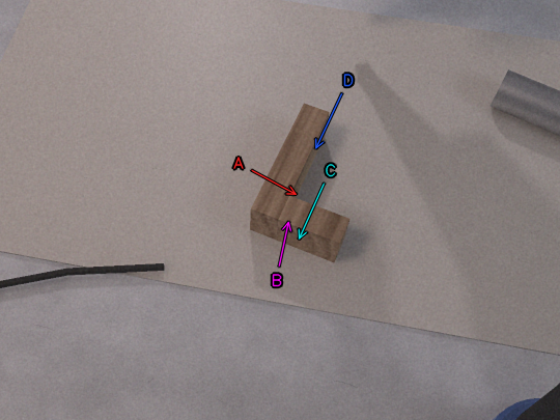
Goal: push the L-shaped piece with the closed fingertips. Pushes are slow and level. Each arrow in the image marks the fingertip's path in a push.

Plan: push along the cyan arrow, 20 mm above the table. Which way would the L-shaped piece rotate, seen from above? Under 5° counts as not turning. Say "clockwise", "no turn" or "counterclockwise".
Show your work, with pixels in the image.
The push goes from [324, 183] to [299, 238].
In the image, it goes mostly down.
The center of mass is at [296, 187].
The push's line passes right of the center of mass.
Pushing down, right of the center of mass, turns it clockwise.
Answer: clockwise
